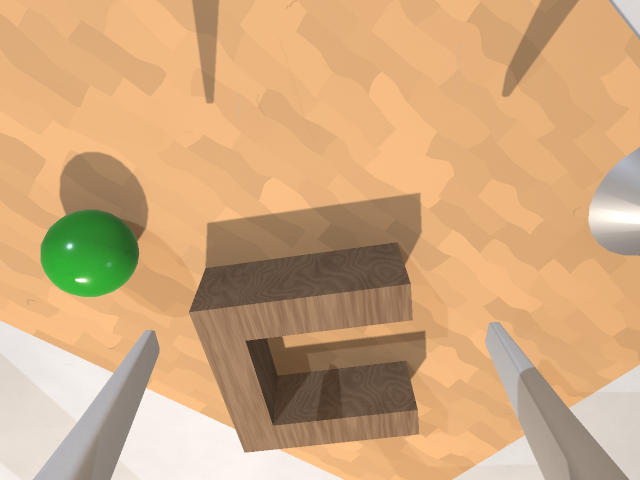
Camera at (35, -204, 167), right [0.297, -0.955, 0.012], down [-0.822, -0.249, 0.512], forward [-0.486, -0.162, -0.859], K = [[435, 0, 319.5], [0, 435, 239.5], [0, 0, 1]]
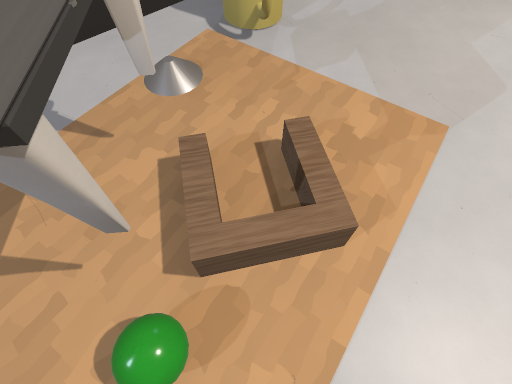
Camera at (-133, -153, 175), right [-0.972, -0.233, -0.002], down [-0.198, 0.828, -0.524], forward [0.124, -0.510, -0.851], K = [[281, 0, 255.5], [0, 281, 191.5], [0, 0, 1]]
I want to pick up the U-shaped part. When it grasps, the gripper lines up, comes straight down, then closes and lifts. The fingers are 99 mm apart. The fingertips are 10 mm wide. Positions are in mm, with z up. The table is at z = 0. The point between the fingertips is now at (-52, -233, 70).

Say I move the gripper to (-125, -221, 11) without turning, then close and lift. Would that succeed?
Yes.

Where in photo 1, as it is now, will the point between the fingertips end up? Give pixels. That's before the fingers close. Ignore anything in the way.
(252, 354)

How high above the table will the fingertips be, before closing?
11 mm
